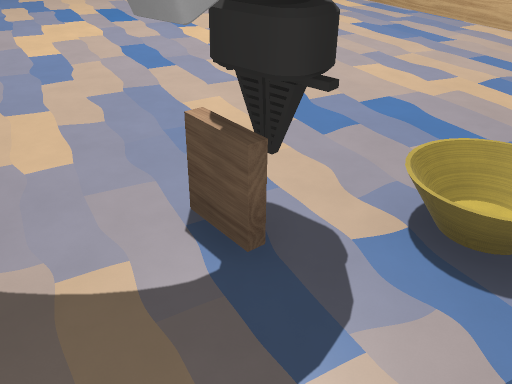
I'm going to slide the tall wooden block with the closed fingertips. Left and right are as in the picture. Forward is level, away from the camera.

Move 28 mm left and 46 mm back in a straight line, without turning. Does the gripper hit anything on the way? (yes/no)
yes
